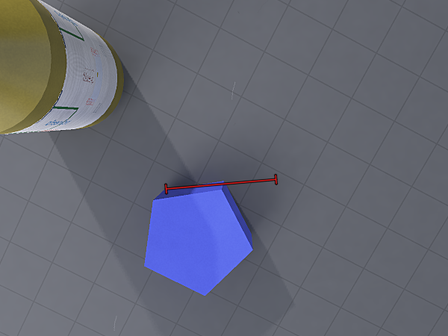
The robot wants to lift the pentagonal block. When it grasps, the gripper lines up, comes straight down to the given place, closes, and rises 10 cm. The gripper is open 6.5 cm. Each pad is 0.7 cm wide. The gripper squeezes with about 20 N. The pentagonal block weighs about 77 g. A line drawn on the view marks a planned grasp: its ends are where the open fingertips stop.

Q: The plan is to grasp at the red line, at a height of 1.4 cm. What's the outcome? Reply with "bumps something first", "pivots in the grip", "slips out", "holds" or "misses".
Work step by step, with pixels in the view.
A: Open fingertips: (166, 188) and (276, 179)
Way in: a finger hits the pentagonal block at (159, 202).
Answer: bumps something first
